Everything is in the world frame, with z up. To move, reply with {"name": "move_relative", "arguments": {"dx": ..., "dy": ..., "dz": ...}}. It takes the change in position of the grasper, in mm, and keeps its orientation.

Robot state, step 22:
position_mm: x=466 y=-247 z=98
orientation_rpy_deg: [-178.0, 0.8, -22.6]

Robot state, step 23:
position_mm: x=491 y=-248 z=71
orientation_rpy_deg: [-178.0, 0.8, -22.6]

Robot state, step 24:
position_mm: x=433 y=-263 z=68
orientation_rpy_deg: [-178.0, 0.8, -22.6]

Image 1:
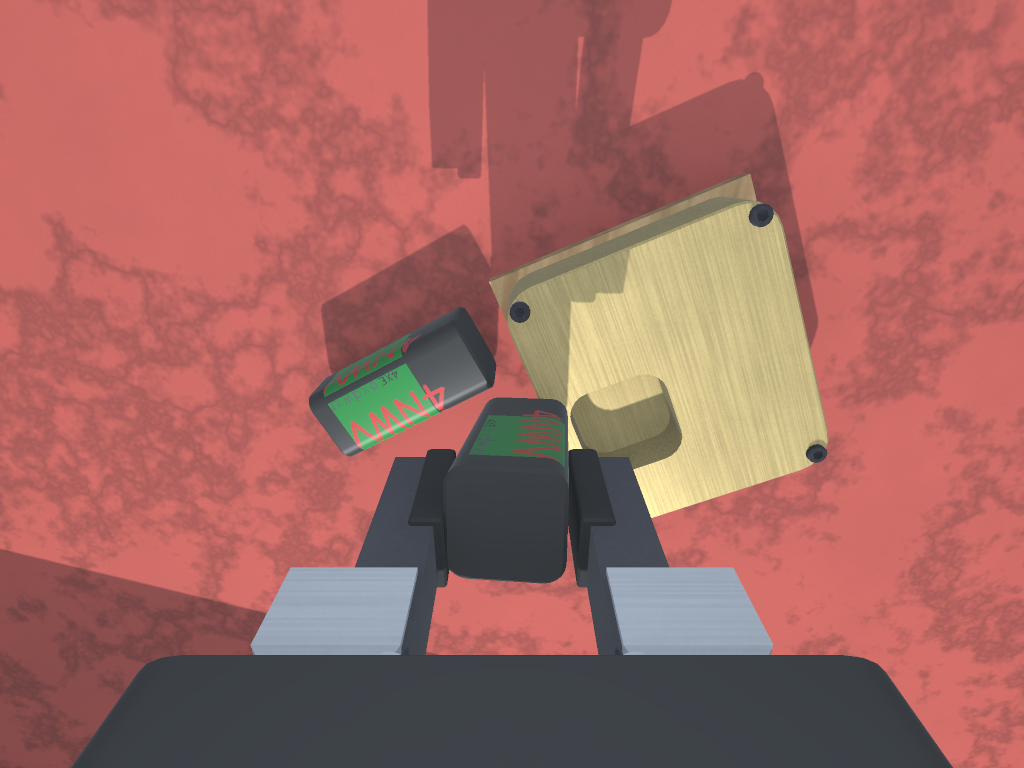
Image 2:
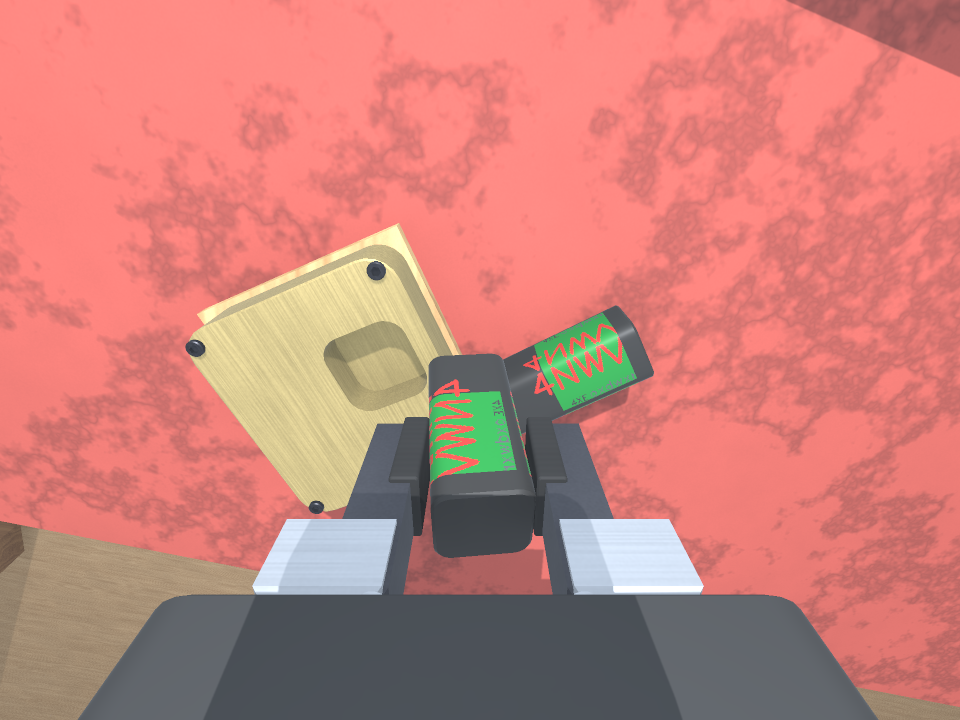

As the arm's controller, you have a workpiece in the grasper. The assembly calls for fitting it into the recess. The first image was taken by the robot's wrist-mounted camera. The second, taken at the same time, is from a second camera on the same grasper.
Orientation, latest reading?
[-178.0, 0.8, -22.6]

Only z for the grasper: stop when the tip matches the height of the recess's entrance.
{"name": "move_relative", "arguments": {"dx": 0, "dy": 0, "dz": -10}}
